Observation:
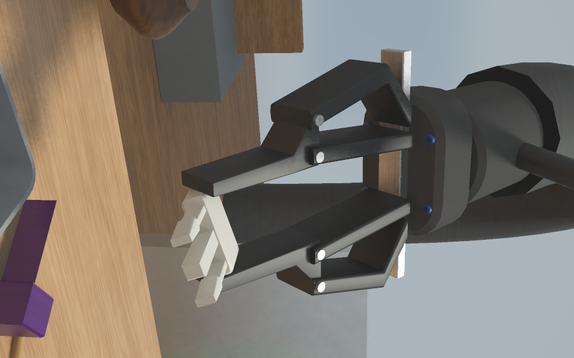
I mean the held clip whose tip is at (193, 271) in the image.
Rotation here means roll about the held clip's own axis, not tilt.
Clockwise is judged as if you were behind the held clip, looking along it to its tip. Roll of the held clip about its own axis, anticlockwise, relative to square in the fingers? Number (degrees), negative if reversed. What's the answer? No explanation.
-16.5
